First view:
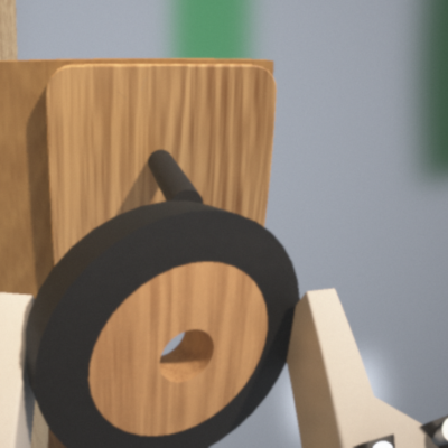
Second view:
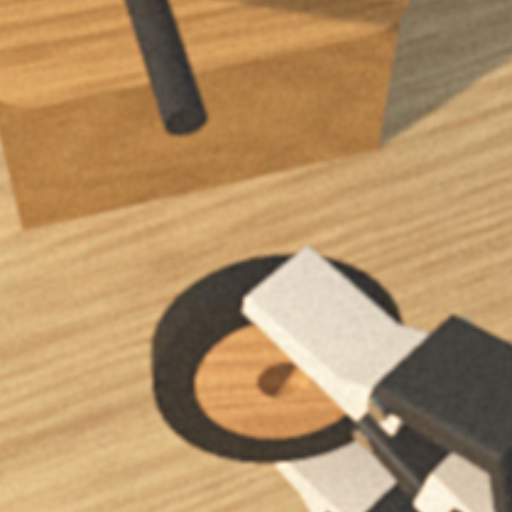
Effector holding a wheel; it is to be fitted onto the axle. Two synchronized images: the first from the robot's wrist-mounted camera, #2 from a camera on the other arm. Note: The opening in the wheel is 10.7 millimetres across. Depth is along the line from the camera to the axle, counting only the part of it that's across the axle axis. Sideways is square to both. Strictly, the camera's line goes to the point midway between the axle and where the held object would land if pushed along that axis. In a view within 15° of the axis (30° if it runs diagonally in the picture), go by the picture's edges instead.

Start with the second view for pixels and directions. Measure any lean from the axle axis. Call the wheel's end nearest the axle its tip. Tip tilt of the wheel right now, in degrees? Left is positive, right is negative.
-7°
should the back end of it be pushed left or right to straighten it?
right
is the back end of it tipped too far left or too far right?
left
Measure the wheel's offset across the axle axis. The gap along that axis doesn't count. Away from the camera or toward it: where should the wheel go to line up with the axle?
Toward it
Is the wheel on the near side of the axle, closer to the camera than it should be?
No
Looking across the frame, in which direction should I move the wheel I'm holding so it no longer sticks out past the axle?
To the left.
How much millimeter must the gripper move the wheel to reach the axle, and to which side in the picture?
3.5 mm to the left
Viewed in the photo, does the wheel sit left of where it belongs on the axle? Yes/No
No
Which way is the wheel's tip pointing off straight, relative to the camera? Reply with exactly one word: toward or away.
away
